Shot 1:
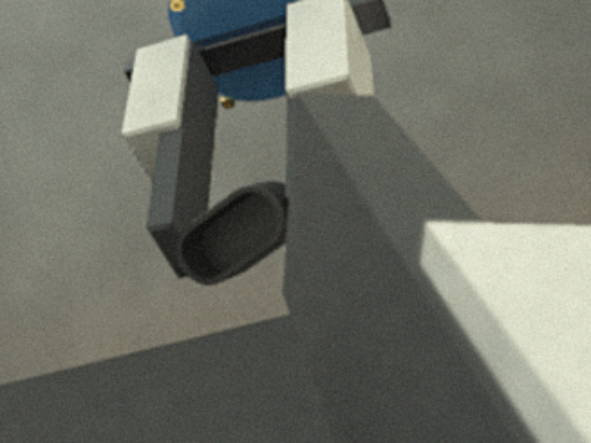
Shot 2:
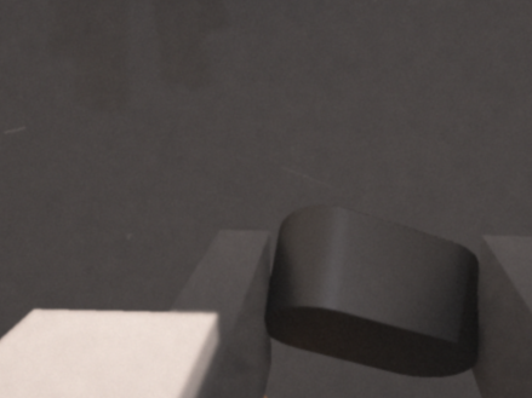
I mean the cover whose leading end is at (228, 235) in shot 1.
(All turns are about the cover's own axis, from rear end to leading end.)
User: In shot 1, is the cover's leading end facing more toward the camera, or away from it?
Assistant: toward

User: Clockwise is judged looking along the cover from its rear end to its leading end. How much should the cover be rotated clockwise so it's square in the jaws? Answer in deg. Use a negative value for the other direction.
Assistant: -22
